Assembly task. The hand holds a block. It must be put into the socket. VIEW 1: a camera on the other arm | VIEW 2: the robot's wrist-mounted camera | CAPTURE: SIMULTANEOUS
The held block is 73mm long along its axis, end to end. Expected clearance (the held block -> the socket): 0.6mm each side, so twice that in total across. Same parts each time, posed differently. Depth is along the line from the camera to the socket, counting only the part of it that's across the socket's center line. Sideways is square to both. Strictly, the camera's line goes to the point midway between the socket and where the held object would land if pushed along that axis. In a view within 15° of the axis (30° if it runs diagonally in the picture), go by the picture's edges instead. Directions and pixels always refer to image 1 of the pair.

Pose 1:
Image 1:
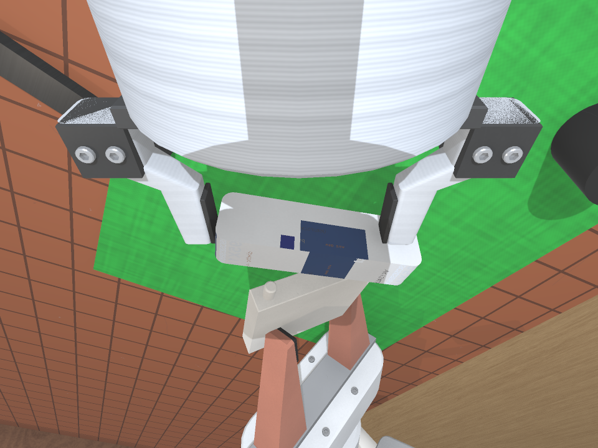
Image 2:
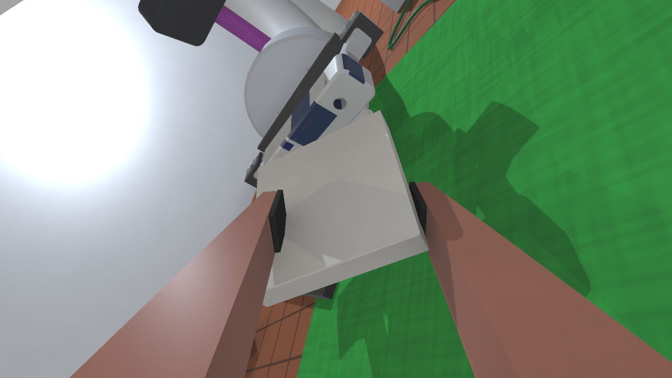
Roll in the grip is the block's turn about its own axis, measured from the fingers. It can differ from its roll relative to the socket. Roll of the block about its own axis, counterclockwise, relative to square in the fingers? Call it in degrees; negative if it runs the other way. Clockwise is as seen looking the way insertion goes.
23.3
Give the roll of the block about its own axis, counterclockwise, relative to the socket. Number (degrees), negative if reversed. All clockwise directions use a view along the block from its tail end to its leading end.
-26.9
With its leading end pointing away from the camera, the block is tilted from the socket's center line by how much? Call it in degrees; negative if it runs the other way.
-2.6
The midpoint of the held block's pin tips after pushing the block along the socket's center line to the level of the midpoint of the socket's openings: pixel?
(329,257)

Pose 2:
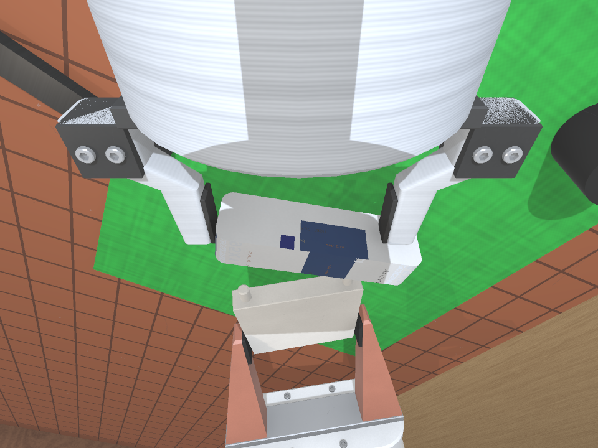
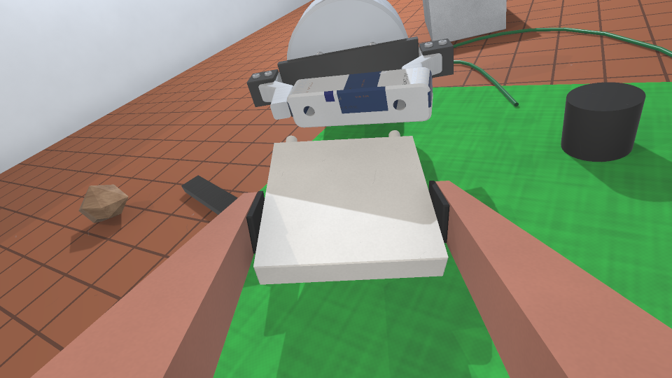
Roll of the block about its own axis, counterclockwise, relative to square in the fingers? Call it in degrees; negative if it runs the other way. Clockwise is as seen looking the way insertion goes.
-0.8
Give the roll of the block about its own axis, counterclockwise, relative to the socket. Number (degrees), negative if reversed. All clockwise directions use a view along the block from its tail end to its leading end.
-10.3
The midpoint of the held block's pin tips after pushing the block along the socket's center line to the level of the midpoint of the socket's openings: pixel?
(307,253)

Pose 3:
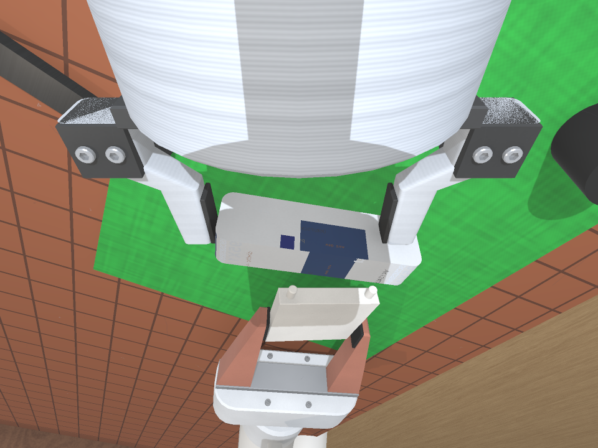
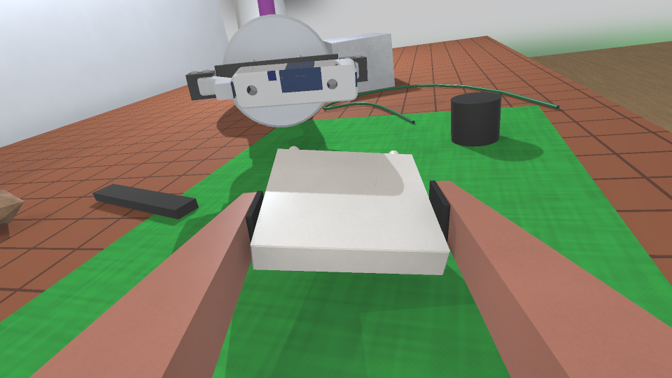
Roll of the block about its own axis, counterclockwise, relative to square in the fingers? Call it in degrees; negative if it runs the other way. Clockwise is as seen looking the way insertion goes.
-6.7
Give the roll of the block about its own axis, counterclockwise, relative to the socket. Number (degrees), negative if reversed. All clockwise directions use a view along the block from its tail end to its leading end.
-7.4
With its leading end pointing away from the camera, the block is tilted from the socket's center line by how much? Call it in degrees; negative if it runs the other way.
0.0
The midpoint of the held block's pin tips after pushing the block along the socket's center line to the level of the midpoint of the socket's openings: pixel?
(371,230)

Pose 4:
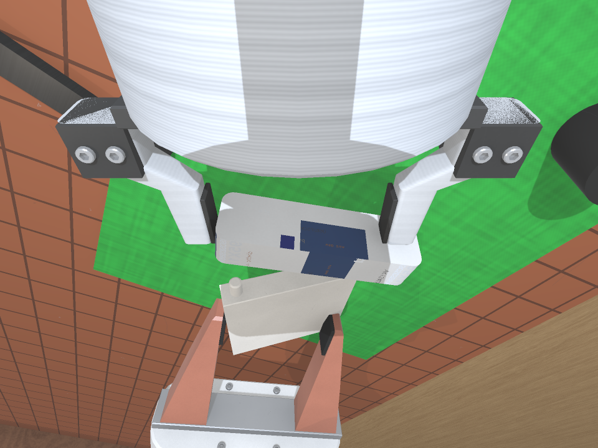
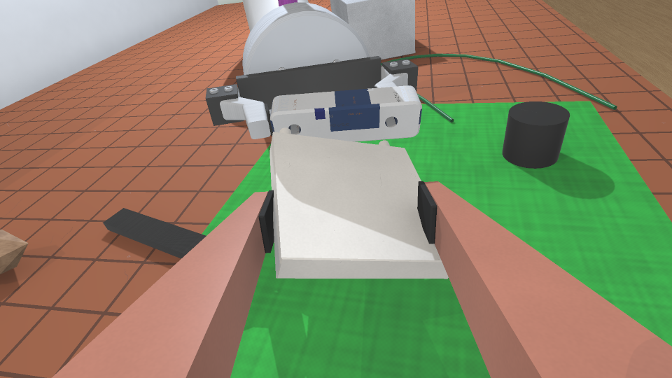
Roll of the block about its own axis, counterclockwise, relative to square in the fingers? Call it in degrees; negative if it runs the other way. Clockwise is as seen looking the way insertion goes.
-18.3
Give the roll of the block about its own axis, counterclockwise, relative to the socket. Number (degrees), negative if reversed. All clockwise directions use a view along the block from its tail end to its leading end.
-18.3
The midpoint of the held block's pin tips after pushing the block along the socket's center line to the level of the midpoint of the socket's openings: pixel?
(298,254)

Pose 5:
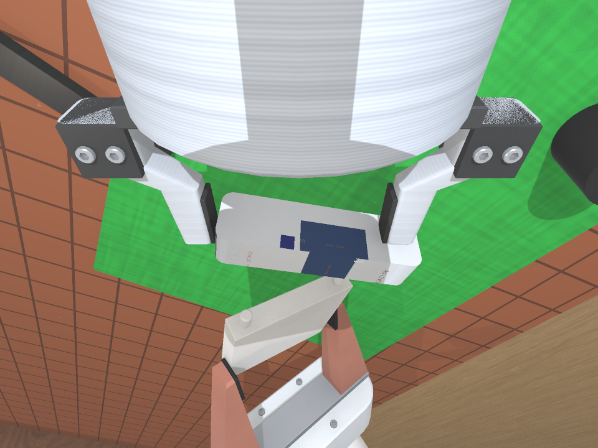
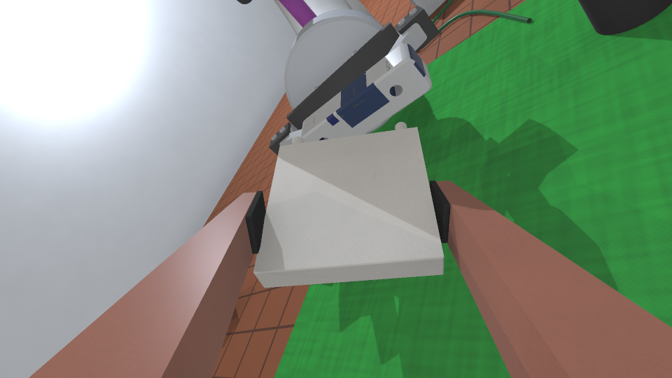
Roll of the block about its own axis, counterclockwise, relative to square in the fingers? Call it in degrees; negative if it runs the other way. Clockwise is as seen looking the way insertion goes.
7.8
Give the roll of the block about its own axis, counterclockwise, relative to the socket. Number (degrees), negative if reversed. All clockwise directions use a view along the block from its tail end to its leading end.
-31.3
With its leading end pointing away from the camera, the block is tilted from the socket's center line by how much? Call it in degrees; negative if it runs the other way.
0.0
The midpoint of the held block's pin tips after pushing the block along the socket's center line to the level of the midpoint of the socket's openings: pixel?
(308,269)
